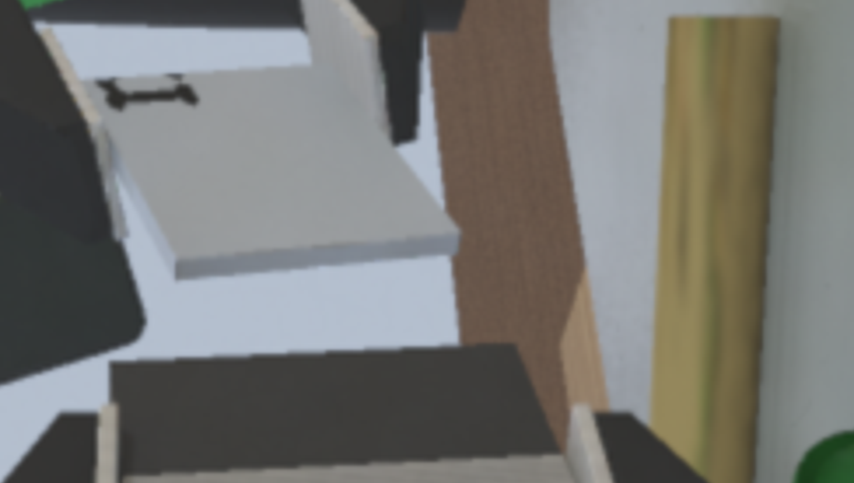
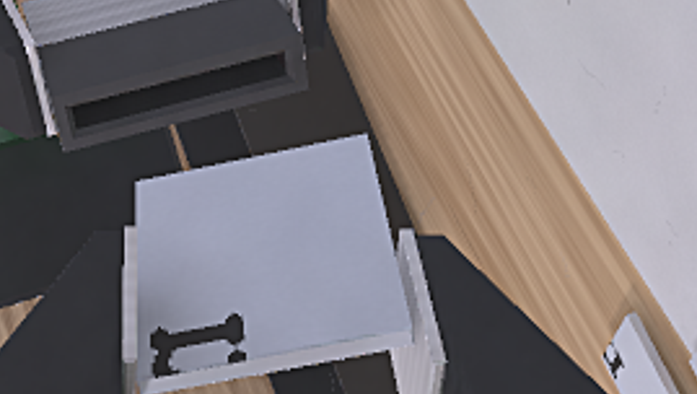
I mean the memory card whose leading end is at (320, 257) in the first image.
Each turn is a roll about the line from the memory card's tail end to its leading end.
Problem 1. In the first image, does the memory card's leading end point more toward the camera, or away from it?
toward
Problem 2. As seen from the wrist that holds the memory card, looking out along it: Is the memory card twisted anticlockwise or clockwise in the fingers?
anticlockwise
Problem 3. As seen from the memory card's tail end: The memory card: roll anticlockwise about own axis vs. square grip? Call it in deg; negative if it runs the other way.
15
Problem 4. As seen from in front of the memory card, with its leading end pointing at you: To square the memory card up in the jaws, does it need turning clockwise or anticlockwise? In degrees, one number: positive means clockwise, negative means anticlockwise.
-15
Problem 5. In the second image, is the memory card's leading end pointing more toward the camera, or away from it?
away
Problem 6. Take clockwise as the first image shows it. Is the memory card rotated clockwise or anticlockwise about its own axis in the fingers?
clockwise
